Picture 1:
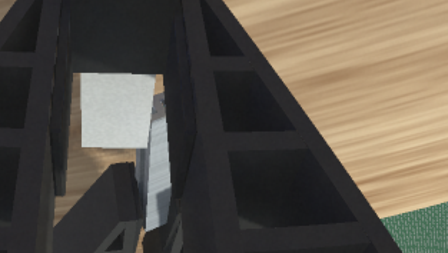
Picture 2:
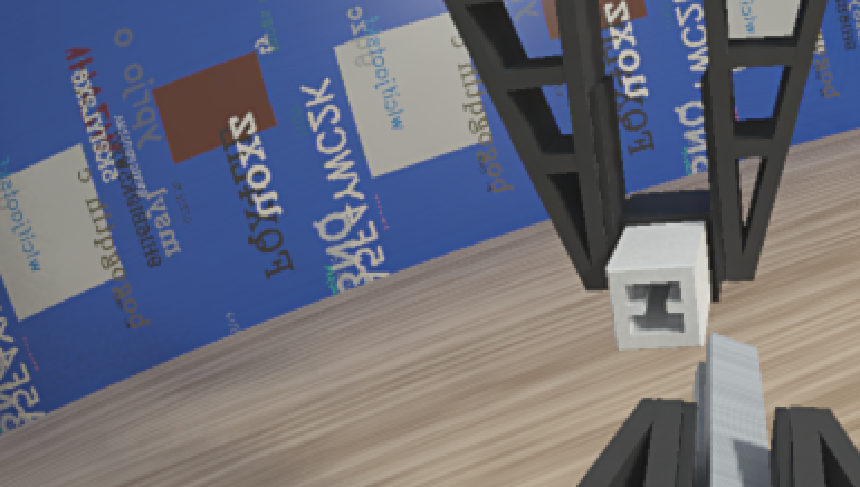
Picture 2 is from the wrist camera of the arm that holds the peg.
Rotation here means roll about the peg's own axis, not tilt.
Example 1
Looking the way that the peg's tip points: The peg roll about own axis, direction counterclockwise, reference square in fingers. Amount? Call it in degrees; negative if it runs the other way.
-17
